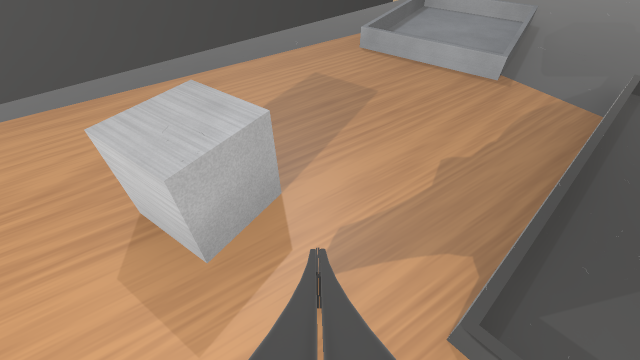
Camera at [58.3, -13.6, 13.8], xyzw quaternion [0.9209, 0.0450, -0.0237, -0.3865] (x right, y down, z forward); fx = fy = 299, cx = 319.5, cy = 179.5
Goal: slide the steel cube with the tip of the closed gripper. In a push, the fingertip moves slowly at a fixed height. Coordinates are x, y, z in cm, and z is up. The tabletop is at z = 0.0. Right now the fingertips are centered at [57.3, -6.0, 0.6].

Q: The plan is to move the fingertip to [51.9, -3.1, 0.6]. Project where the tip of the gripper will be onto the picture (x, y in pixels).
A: [230, 209]

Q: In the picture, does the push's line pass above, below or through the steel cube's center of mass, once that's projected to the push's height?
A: Through it

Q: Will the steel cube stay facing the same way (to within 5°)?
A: Yes

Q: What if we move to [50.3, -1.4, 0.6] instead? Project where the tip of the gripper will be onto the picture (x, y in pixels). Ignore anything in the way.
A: [213, 186]

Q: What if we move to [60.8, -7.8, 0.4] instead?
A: [392, 307]

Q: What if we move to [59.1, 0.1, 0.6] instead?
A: [357, 178]
